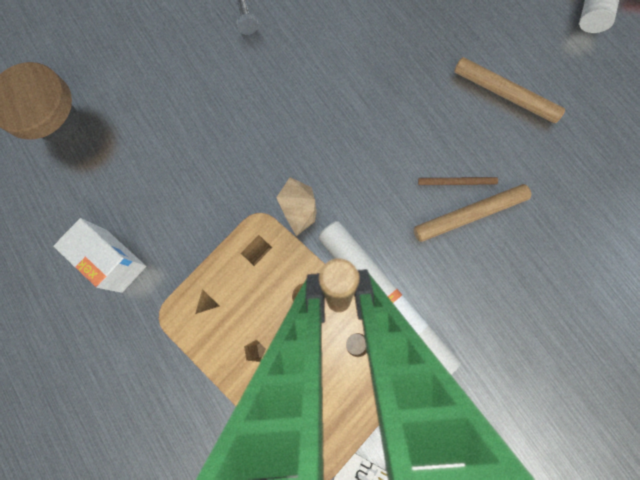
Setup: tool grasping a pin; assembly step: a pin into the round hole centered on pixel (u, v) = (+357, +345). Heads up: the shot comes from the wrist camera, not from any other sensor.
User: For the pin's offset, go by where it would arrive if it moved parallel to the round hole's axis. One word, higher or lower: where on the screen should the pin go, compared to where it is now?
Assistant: lower

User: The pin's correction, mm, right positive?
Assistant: 8.8 mm
